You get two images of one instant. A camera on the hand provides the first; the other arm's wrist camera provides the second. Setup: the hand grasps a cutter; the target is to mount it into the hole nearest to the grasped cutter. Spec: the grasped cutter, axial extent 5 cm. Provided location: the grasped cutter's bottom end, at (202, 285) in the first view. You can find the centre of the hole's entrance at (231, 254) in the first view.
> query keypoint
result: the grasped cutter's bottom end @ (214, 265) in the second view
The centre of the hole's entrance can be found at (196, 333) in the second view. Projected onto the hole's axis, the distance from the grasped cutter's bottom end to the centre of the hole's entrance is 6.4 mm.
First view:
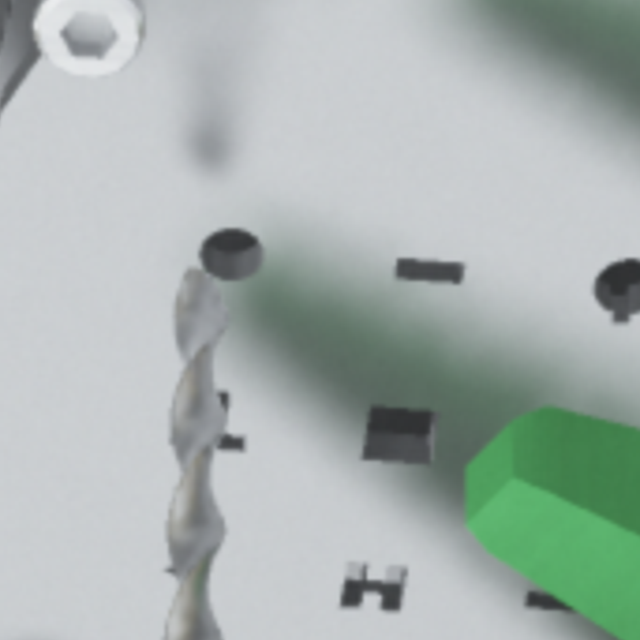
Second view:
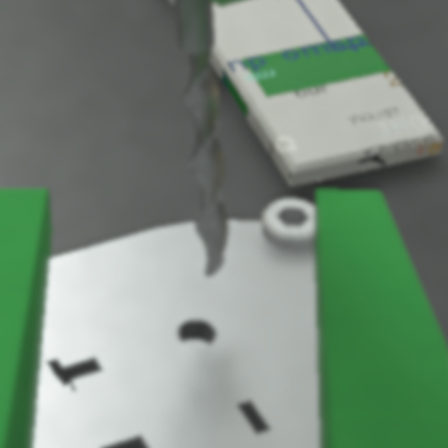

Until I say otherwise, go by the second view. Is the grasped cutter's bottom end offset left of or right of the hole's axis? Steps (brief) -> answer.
Leading end at (214, 265), hole at (196, 333)
Gap along the axis ≈ 6.4 mm
Pushed straight in, it lands at (210, 314)
Its miss has a component of 12.5 px right
Scale that way ≈ 10.56 px/mm
Offset = 12.5 / 10.56 = 1.2 mm
So: right
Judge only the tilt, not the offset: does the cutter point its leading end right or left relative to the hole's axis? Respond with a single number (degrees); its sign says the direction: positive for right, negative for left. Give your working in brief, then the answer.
Leading end at (214, 265)
30 mm back along its center line: (195, 20)
If it were straight, that would be at (234, 3)
The difference has a component of 38.1 px left
At about 12.07 px/mm, that's 38.1 / 12.07 = 3.2 mm
Its tail end leans asin(3.2 / 30) = 6° that way, so its leading end points right
So: 6
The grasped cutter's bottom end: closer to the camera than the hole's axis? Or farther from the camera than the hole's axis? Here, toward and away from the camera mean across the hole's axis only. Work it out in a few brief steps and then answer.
The second view: leading end at (214, 265), hole at (196, 333)
The first view: leading end at (202, 285), hole at (231, 254)
Let g be the gap along the axis, d the offset away from the second view's camera, and s the offset to the right in the second view
s ≈ 1.2 mm
In the second view it looks 6.4 mm out along the axis: 0.71 g + 0.71 d = 6.4
In the first view it looks 1.7 mm out along the axis: 0.59 g - 0.45 d - 0.67 s = 1.7
Solving: g = 6.3 mm, d = 2.7 mm
So: farther
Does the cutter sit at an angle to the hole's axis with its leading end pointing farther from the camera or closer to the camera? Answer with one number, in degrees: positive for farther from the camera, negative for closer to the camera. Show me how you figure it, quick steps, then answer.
Leading end at (214, 265)
30 mm back along its center line: (195, 20)
If it were straight, that would be at (234, 3)
The difference has a component of 16.8 px closer to the camera
At about 7.03 px/mm, that's 16.8 / 7.03 = 2.4 mm
Its tail end leans asin(2.4 / 30) = 5° that way, so its leading end points farther from the camera
So: 5
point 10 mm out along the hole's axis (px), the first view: (228, 360)
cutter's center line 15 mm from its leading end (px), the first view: (197, 481)
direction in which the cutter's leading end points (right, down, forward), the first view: [0.06, -0.78, 0.63]
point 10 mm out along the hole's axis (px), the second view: (202, 255)
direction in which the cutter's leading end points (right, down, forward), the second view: [0.11, 0.71, 0.69]
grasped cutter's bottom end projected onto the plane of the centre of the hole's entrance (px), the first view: (204, 218)
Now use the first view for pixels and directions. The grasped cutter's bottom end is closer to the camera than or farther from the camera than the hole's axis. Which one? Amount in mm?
2.5 mm closer
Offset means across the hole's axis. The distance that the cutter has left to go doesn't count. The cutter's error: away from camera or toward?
Toward the camera.
